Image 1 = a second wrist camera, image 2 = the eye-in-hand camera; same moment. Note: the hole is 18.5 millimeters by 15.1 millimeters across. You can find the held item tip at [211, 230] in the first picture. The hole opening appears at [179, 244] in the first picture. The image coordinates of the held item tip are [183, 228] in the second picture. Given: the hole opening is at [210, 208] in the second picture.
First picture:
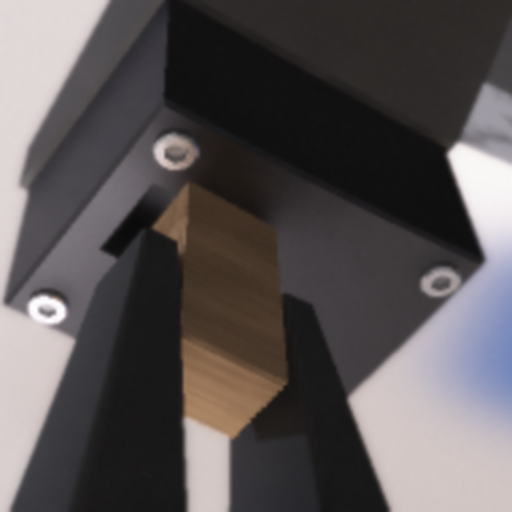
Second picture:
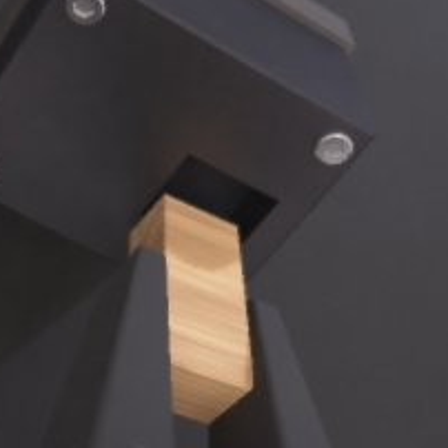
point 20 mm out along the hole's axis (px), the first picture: [177, 338]
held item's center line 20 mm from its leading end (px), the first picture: [209, 312]
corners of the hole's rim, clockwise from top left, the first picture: [152, 182], [261, 237], [204, 300], [98, 249]
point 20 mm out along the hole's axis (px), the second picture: [213, 284]
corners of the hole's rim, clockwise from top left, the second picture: [188, 153], [279, 201], [229, 258], [140, 214]
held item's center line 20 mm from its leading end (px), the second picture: [186, 315]
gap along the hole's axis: 1 mm
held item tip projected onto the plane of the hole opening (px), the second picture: [183, 225]
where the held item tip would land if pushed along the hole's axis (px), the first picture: [211, 225]

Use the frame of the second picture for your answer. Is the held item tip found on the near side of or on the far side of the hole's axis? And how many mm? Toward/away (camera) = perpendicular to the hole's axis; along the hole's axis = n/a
4 mm to the far side

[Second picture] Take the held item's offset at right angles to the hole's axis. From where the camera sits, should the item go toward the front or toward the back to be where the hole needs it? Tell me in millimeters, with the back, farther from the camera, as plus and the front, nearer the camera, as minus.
-4 mm

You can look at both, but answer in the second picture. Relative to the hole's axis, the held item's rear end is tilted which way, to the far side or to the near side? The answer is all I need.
far side

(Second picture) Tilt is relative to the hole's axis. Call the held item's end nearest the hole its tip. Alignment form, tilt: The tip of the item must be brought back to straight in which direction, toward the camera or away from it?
The tip must be brought back 6° away from the camera.

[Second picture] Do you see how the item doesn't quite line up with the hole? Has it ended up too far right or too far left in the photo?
It's ended up too far left.

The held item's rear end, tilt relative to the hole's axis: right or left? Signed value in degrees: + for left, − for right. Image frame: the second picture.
-1

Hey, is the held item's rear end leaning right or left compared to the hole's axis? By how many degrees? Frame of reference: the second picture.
1 degree right

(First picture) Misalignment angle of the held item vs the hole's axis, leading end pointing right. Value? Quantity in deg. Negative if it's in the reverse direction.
1
